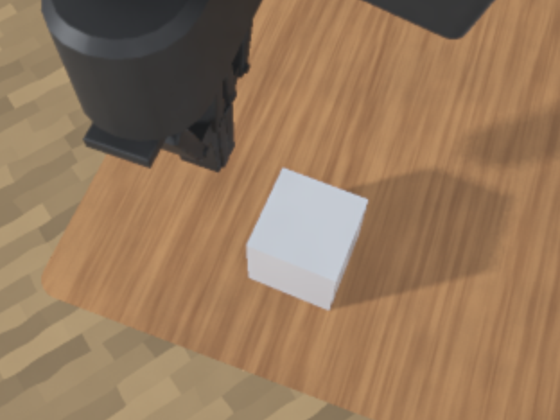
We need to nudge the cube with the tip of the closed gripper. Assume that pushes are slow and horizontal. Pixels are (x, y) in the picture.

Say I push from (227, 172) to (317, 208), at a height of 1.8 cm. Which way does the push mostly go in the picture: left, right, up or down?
right

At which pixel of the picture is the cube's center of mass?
(306, 240)

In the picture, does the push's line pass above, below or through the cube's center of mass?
Above it

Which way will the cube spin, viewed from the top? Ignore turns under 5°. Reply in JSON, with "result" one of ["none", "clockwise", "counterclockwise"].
{"result": "clockwise"}
